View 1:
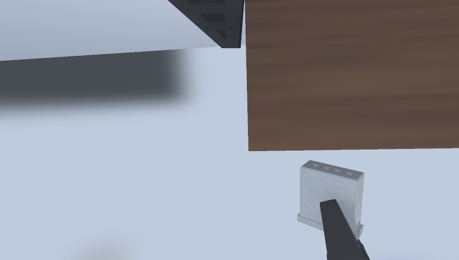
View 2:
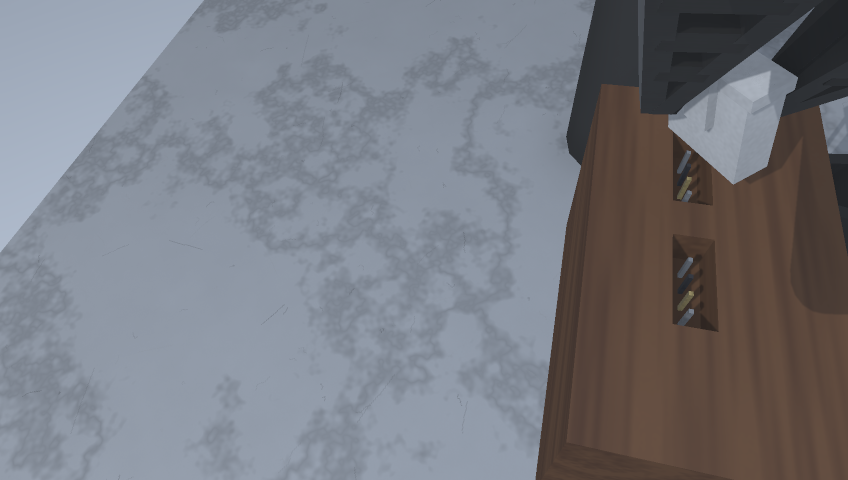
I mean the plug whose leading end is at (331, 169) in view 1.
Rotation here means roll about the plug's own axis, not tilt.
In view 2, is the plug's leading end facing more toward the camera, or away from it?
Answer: away

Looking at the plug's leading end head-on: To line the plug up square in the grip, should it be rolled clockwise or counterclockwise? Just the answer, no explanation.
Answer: counterclockwise
